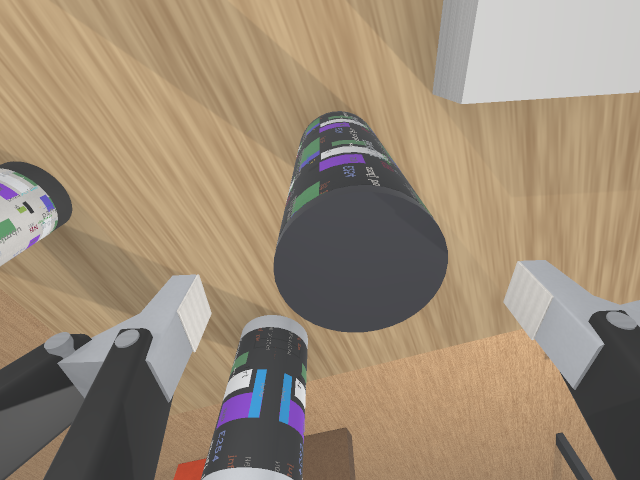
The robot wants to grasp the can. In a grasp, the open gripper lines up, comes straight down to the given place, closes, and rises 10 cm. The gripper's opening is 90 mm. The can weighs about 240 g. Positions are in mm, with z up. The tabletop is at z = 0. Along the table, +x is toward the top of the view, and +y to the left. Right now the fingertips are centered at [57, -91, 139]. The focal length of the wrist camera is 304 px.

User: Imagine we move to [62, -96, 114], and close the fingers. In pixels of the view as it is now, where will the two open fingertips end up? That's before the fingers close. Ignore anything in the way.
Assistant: [240, 235] and [492, 224]

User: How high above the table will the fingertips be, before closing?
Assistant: 114 mm

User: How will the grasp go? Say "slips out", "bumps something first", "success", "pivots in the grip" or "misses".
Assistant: success
